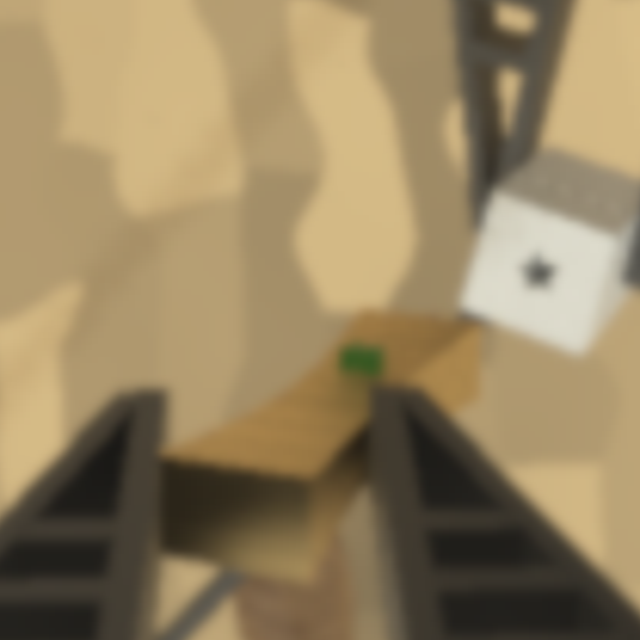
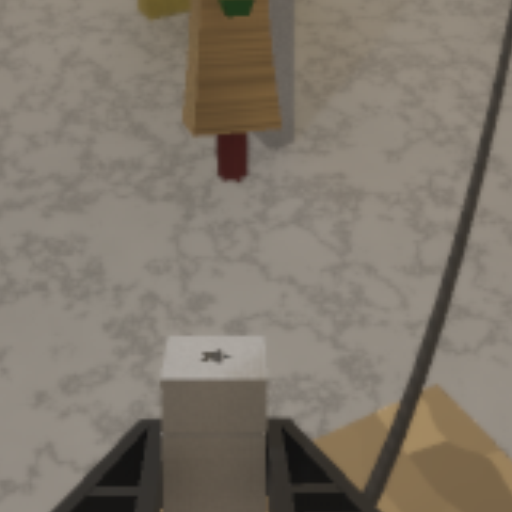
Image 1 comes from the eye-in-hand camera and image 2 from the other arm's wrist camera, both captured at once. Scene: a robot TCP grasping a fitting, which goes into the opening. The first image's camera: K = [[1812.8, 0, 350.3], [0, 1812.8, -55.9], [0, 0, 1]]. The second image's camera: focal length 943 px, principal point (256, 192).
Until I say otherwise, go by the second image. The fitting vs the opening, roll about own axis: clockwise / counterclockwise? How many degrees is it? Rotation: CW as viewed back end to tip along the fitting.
Hard to tell from this view: somewhere between 6° clockwise and 34° counterclockwise. A closer look or another angle would help.

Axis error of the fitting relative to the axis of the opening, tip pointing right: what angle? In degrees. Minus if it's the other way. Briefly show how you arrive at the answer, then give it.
Tip at (232, 177)
20 mm back along its center line: (229, 38)
If it were straight, that would be at (232, 36)
The difference has a component of 3.4 px left
At about 7.34 px/mm, that's 3.4 / 7.34 = 0.5 mm
Its back end leans asin(0.5 / 20) = 1° that way, so its tip points right
Answer: 1

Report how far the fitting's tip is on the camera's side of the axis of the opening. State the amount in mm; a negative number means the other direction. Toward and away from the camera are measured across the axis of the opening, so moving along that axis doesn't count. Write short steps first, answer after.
The second image: tip at (232, 177), opening at (215, 356)
The first image: tip at (441, 334), opening at (537, 273)
Let g be the gap along the axis, d the offset away from the second image's camera, and s the offset to the right in the second image
s ≈ 2.5 mm
In the second image it looks 25.1 mm out along the axis: 0.91 g + 0.42 d = 25.1
In the first image it looks 11.3 mm out along the axis: 0.41 g + 0.83 d + 0.39 s = 11.3
Solving: g = 28.3 mm, d = -1.5 mm
Answer: 1.5

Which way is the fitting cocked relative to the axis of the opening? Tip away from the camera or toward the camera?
Away

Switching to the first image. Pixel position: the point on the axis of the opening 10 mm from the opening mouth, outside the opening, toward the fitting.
(512, 300)

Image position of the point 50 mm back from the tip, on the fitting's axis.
(259, 492)

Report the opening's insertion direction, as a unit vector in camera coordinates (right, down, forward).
[0.37, -0.14, 0.92]

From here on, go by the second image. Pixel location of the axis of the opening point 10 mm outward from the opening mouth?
(215, 294)

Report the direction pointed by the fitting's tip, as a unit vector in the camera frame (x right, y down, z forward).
[0.01, 0.93, 0.36]

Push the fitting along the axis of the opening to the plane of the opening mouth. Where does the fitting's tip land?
(231, 360)

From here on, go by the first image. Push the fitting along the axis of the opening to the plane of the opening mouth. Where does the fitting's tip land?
(520, 253)
